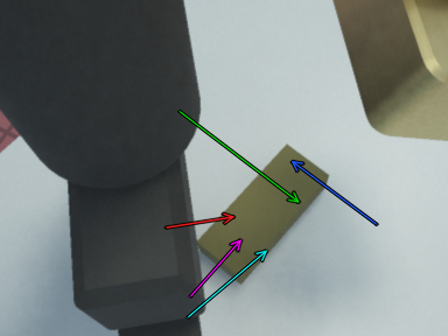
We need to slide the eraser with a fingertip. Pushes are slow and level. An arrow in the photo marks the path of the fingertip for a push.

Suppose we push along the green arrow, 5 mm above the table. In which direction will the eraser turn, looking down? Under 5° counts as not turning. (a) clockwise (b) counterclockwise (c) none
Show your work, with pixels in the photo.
The push goes from [179, 111] to [298, 201].
In the photo, it goes mostly right.
The center of mass is at [264, 212].
The push's line passes above the center of mass.
Pushing right, above the center of mass, turns it clockwise.
Answer: a
